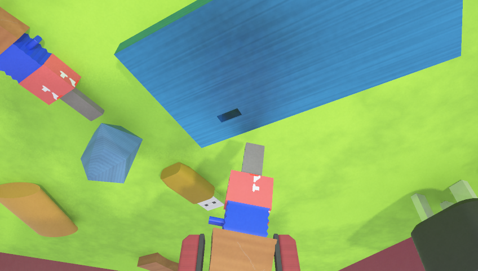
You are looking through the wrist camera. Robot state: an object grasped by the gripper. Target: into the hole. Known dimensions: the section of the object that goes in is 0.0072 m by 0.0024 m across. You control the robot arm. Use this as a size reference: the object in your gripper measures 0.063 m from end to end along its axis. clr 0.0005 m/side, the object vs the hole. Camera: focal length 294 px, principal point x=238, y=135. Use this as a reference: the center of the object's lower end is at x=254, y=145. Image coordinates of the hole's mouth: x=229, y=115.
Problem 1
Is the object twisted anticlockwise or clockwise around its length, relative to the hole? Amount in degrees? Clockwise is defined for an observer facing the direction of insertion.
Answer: Clockwise, 36°
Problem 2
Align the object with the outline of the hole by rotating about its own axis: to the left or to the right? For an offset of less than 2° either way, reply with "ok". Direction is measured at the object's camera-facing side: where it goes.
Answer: Left
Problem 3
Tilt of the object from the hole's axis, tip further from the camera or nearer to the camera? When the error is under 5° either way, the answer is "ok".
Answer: ok
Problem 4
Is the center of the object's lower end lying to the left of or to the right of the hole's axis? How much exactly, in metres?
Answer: Right, 0.0093 m
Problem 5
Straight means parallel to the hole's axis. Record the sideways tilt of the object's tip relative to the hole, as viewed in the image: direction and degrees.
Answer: Right, 7°
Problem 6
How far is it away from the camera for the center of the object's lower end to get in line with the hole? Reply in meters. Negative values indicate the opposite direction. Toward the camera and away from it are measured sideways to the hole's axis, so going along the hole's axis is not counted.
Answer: -0.0150
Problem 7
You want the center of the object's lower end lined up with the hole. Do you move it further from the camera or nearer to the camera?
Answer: Nearer
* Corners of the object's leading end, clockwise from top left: x=246, y=142, x=264, y=145, x=263, y=149, x=245, y=145
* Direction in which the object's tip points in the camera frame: [0.13, -0.76, 0.63]
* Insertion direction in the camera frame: [0.00, -0.73, 0.68]
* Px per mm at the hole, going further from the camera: 2.1
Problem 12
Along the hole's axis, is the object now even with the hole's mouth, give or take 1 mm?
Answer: Yes
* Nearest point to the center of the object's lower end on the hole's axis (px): x=229, y=117
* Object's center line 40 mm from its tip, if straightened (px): x=259, y=250
